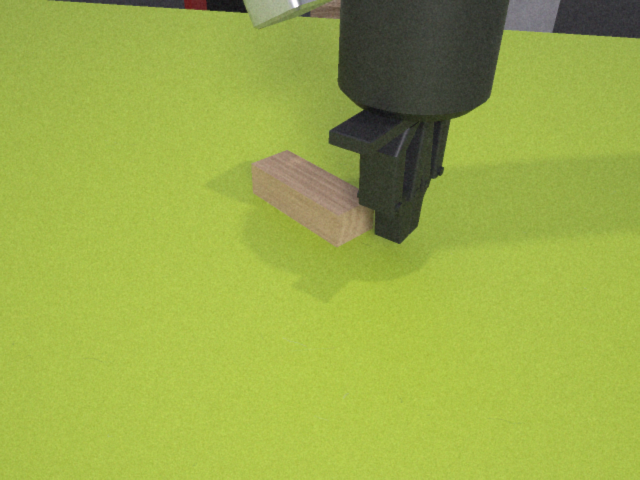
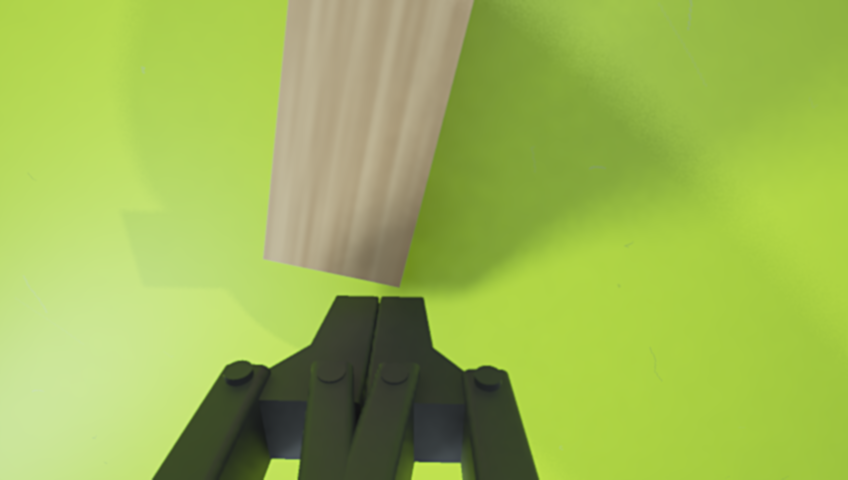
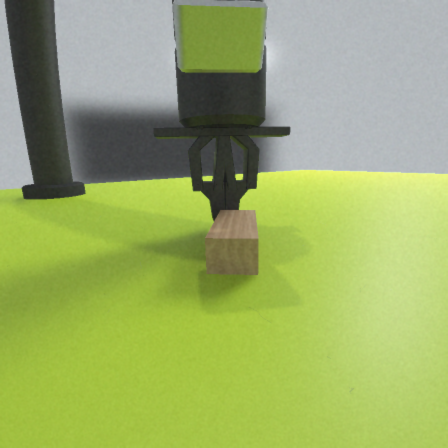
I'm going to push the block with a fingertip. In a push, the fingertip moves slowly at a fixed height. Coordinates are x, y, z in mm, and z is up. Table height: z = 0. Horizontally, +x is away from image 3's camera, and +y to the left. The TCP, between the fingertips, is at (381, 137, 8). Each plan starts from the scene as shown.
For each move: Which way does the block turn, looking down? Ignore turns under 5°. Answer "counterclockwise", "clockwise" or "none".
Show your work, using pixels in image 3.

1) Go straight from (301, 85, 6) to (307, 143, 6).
Center of mass: (235, 236)
Path: (330, 256) to (214, 254)
Looking along the push, its line passes 24 mm left of the center of mass.
Pushing on the left turns it clockwise.
Answer: clockwise

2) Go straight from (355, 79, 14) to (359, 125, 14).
Center of mass: (235, 236)
Path: (309, 217) to (242, 217)
Looking along the push, its line passes 30 mm right of the center of mass.
Pushing on the right turns it counterclockwise.
Answer: counterclockwise

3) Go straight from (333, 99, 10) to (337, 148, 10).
Center of mass: (235, 236)
Path: (286, 231) to (208, 231)
Looking along the push, its line passes 6 mm right of the center of mass.
Pushing on the right turns it counterclockwise.
Answer: counterclockwise

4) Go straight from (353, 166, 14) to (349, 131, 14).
Center of mass: (235, 236)
Path: (182, 221) to (234, 221)
Looking along the push, its line passes 20 mm left of the center of mass.
Pushing on the left turns it clockwise.
Answer: clockwise

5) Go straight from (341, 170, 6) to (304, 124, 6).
Center of mass: (235, 236)
Path: (174, 236) to (251, 255)
Looking along the push, its line passes 15 mm right of the center of mass.
Pushing on the right turns it counterclockwise.
Answer: counterclockwise

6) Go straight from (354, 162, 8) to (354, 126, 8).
Center of mass: (235, 236)
Path: (189, 228) to (240, 227)
Looking along the push, its line passes 24 mm left of the center of mass.
Pushing on the left turns it clockwise.
Answer: clockwise
